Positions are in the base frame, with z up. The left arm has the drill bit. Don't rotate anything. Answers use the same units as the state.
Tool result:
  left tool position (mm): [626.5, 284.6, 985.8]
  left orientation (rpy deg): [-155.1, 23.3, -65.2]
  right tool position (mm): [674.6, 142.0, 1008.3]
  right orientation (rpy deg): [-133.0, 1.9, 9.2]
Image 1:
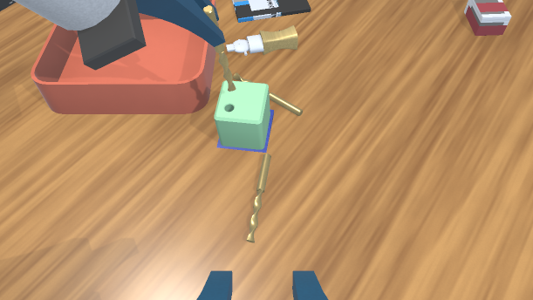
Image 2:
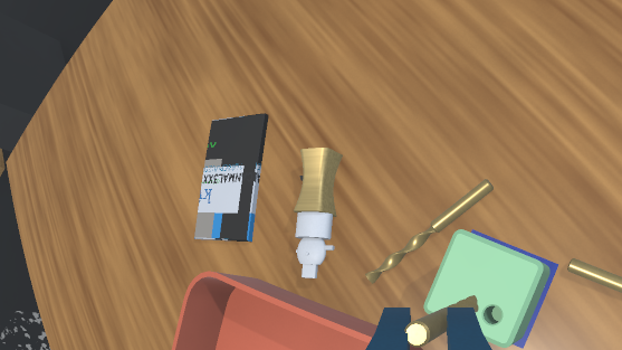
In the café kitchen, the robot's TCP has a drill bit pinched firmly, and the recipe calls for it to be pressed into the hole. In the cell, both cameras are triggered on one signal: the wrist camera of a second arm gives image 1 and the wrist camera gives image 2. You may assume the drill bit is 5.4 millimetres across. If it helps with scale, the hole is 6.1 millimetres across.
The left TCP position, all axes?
[626.5, 284.6, 985.8]
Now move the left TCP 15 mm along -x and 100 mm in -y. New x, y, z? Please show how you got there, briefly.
Now at [626.5, 284.6, 985.8]
Move by [-15.0, -100.0, 0.0]
x: 626.5 - 15.0 = 611.5
y: 284.6 - 100.0 = 184.6
z: 985.8 + 0.0 = 985.8
So: [611.5, 184.6, 985.8]
